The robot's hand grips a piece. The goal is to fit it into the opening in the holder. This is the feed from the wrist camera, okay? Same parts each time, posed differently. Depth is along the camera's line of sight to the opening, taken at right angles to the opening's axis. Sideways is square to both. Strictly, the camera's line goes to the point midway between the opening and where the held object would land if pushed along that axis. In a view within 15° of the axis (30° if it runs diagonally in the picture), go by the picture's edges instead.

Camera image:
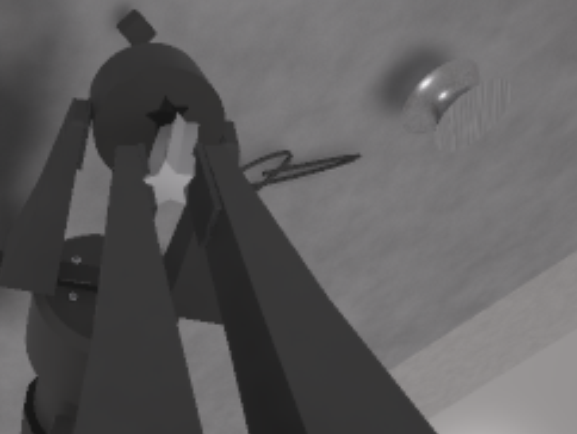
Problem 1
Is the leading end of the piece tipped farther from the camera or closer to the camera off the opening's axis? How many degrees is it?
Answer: Farther, 15°

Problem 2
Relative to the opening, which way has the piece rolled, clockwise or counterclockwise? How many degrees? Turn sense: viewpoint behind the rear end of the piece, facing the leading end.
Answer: 0°

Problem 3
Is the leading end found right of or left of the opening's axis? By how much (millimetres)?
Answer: Right, 1.8 mm

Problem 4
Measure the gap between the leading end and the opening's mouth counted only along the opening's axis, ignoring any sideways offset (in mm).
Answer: 12.4 mm

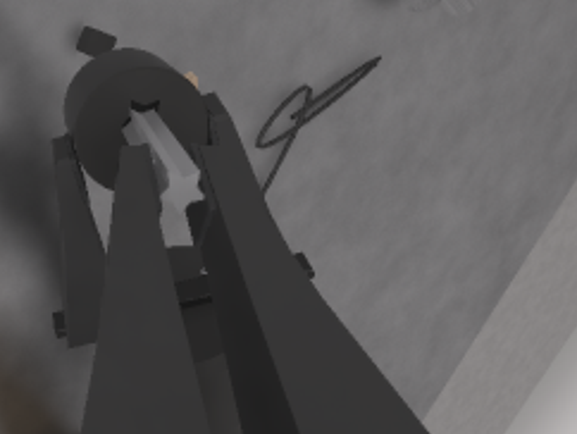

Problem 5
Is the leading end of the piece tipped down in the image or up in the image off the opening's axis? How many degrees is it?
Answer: Down, 1°

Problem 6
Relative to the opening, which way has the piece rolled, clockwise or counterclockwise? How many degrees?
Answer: 0°

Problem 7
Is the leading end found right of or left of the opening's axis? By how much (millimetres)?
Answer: Left, 1.3 mm

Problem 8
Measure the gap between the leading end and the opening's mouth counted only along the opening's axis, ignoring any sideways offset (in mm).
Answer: 1.0 mm

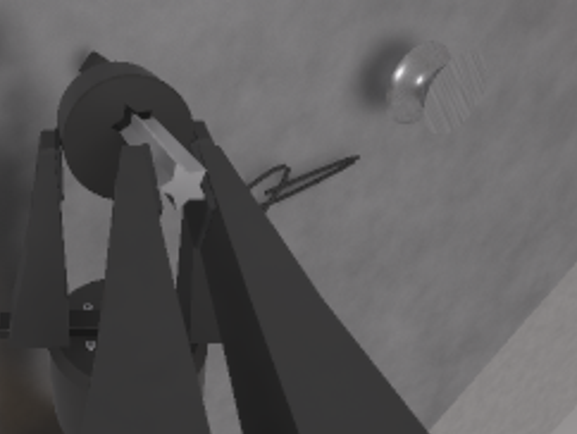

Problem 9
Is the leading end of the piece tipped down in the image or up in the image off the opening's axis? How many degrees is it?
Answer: 0°

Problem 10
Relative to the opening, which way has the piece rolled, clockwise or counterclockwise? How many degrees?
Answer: 0°

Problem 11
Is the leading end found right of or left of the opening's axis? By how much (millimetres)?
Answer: Right, 0.4 mm

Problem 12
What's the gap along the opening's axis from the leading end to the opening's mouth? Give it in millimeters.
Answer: Unclear from this far: roughly 0 to 20 mm. A closer look would help.

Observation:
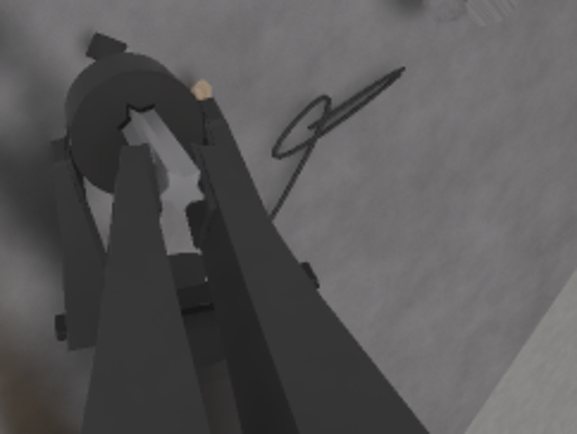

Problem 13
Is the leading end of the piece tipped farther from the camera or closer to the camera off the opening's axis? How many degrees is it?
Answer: 0°

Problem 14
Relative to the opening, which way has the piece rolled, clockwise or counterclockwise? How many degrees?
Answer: 0°

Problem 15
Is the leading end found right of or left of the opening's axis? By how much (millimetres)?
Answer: 0.0 mm

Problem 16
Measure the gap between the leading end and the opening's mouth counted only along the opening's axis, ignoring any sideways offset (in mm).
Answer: 2.6 mm

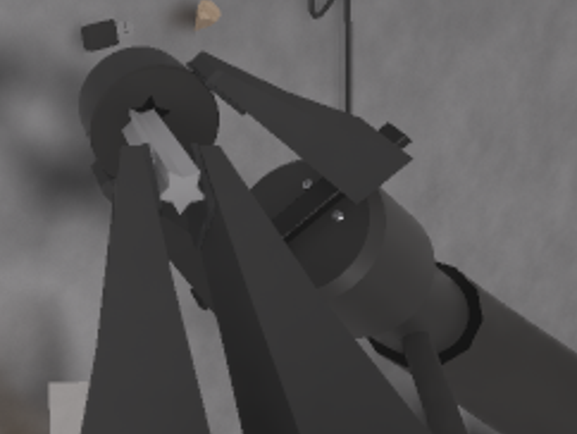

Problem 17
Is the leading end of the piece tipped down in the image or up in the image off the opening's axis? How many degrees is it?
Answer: Down, 2°

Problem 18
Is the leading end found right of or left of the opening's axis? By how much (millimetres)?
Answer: Left, 5.4 mm

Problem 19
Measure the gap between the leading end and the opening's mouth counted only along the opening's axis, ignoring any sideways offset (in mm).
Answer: 10.6 mm

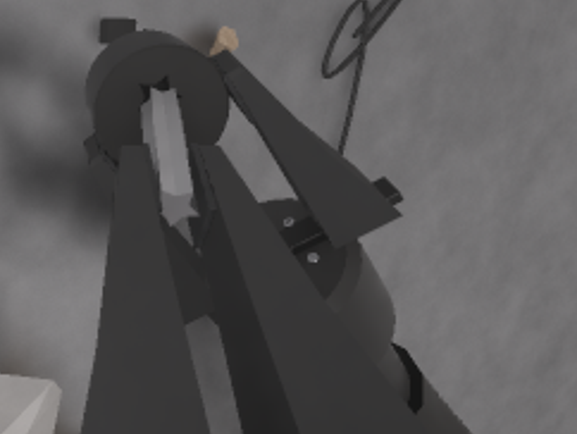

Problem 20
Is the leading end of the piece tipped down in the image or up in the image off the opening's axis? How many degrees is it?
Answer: Up, 14°

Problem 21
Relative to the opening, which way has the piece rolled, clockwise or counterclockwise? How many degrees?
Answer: Clockwise, 19°

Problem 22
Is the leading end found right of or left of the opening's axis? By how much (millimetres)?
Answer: Left, 0.7 mm

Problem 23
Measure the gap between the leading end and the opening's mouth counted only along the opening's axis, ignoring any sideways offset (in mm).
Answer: 7.0 mm

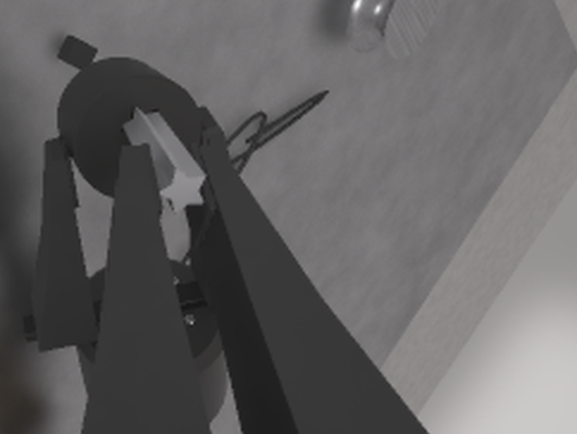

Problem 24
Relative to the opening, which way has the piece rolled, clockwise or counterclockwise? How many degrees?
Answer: Clockwise, 8°

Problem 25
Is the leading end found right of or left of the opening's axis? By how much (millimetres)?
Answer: Left, 1.9 mm

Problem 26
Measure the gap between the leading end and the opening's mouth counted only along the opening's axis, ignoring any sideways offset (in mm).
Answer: 4.6 mm

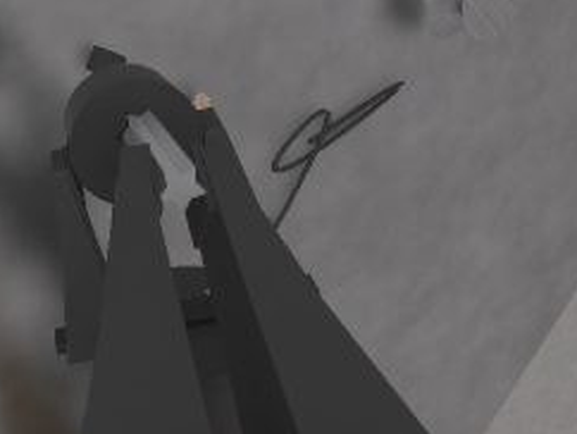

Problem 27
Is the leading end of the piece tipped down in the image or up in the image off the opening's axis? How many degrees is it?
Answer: 0°

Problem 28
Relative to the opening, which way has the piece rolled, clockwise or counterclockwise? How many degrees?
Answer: Counterclockwise, 10°

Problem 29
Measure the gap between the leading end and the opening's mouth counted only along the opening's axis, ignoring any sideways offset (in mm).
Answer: 1.7 mm
